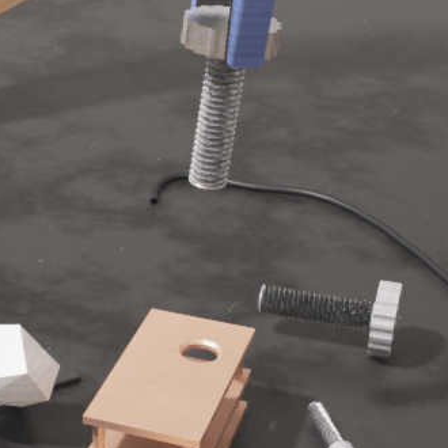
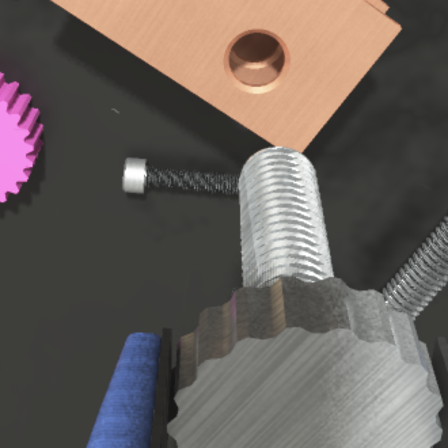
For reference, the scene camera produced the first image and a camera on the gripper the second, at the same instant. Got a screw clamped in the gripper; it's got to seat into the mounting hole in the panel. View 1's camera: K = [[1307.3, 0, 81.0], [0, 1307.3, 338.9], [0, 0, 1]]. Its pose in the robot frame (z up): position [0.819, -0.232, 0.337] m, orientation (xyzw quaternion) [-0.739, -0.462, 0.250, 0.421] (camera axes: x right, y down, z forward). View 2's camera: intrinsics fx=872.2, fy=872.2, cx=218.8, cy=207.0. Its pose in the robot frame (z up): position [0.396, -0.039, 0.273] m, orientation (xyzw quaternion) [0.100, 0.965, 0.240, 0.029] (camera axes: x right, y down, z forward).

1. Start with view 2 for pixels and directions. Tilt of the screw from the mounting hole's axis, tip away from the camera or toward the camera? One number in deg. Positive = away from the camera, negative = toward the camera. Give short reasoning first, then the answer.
If it were straight, the screw would be seen about 26° from end-on
It's seen about 31° from end-on
Its rear end leans 31 - 26 = 5° away from the camera, so its tip points toward the camera
Answer: -5
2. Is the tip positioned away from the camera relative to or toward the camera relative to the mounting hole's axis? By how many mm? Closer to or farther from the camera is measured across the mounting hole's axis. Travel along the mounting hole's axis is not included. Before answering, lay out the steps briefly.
View 2: tip at [277, 178], mounting hole at [256, 61]
View 1: tip at [207, 182], mounting hole at [200, 350]
Let g be the gap along the axis, d the offset away from view 2's camera, and s the offset to the right in view 2
s ≈ 1.9 mm
In view 2 it looks 23.9 mm out along the axis: 0.32 g + 0.95 d - 0.01 s = 23.9
In view 1 it looks 69.4 mm out along the axis: 0.85 g + 0.25 d + 0.46 s = 69.4
Solving: g = 81.3 mm, d = -2.2 mm
Answer: 2.2 mm toward
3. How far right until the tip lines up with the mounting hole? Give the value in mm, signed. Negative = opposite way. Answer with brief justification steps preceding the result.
Tip at [277, 178], mounting hole at [256, 61]
Gap along the axis ≈ 81.0 mm
Pushed straight in, it lands at [262, 54]
Its miss has a component of 6.5 px right
Scale that way ≈ 3.48 px/mm
Offset = 6.5 / 3.48 = 1.9 mm
Answer: -1.9
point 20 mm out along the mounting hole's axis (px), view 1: [203, 311]
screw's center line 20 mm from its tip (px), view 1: [214, 137]
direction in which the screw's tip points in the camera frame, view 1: [-0.10, 0.87, 0.49]
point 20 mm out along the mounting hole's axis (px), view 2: [259, 85]
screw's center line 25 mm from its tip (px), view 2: [285, 249]
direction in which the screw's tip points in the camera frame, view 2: [0.00, -0.54, 0.84]
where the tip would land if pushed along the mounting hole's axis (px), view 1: [194, 349]
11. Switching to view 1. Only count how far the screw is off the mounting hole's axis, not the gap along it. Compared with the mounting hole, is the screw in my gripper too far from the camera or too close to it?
It's too far from the camera.
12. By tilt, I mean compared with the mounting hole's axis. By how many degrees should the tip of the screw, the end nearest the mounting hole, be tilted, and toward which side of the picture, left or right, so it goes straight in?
4° to the right
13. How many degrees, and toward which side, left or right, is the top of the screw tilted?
4 degrees, right
